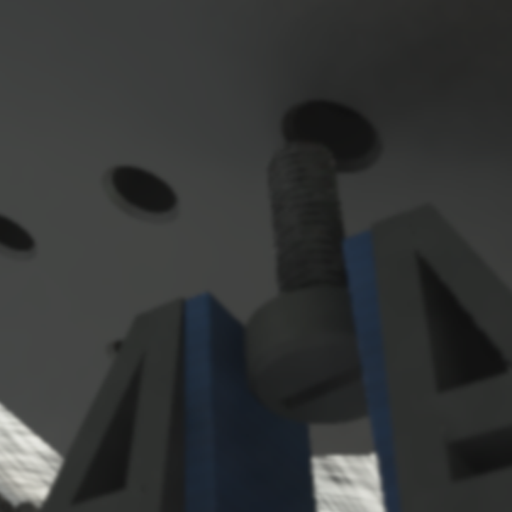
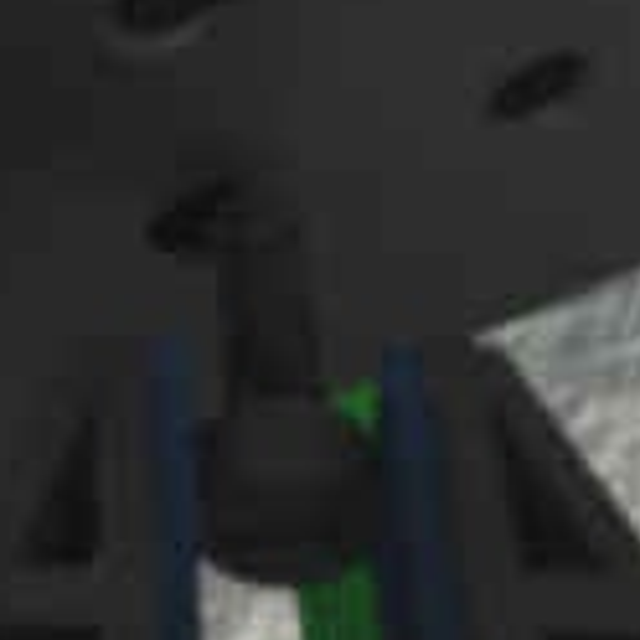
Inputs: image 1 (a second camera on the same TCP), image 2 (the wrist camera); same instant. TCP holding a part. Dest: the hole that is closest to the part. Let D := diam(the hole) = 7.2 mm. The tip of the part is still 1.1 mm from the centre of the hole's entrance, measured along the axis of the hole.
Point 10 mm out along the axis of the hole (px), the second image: (262, 367)
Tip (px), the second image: (258, 216)
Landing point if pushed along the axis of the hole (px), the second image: (252, 201)
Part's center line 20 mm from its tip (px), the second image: (283, 501)
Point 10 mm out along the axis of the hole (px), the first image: (297, 225)
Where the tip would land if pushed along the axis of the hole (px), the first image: (304, 153)
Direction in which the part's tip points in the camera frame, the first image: [0.04, -0.65, 0.76]
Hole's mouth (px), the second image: (201, 227)
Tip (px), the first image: (300, 163)
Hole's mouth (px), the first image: (330, 137)
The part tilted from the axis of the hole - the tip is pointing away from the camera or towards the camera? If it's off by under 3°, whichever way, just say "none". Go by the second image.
Away
